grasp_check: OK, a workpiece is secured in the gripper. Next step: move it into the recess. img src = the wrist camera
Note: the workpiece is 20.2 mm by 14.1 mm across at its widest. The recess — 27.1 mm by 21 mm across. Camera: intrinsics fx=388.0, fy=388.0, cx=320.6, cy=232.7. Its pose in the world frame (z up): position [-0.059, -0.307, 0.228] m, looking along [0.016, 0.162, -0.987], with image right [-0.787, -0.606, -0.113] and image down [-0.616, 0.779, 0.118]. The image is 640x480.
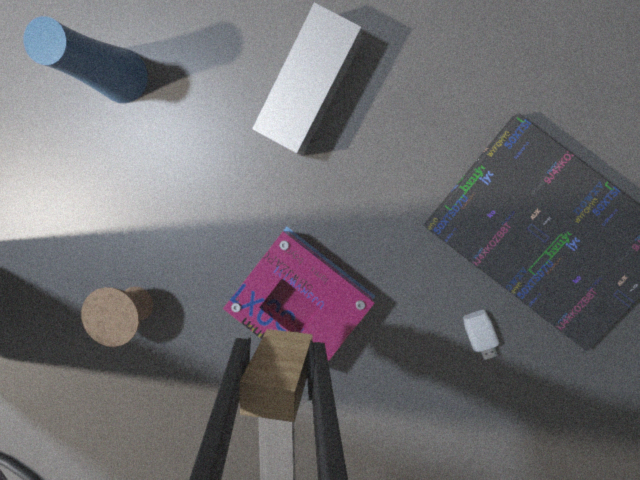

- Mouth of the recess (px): (289, 308)
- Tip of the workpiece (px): (289, 345)
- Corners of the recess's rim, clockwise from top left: (281, 278), (320, 308), (297, 337), (258, 307)
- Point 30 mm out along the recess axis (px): (282, 321)
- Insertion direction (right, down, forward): [0.04, -0.02, 1.00]
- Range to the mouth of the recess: 21.9 cm
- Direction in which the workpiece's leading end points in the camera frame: [0.15, -0.29, 0.94]
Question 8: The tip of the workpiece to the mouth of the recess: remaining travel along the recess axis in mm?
Unclear from nearly end-on: probably 24 to 47 mm. A look from the side would help.
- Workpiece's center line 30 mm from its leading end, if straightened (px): (279, 371)
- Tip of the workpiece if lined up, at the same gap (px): (278, 329)
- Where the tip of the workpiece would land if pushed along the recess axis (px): (298, 321)
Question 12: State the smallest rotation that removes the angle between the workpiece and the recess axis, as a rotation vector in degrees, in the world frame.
[16, 5, 1]
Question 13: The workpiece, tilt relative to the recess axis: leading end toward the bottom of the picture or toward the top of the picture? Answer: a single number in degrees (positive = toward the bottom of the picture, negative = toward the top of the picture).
-15.8
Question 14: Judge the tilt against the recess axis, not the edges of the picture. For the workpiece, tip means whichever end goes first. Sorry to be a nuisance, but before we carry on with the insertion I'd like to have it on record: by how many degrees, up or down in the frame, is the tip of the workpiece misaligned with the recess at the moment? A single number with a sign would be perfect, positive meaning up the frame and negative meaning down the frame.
+15.8°
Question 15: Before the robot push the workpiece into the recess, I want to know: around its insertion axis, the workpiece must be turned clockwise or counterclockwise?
Clockwise
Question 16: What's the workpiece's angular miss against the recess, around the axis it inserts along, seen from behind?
34.4 degrees counterclockwise
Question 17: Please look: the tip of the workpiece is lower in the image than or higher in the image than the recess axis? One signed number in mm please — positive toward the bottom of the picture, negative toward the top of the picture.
7.2
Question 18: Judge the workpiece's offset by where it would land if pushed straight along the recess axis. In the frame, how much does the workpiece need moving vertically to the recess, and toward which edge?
7.2 mm, toward the top edge
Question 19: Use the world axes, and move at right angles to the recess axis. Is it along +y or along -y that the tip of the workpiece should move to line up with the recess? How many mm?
-y, 2.5 mm
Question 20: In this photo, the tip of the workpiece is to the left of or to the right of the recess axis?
Right
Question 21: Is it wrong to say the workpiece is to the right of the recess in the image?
No
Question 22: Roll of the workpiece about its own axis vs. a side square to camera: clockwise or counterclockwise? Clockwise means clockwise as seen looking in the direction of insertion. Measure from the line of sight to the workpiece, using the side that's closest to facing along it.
Counterclockwise
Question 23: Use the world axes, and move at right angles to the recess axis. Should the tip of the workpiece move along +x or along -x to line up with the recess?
+x
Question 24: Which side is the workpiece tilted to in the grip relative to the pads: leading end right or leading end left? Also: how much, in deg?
Right, 11.7°
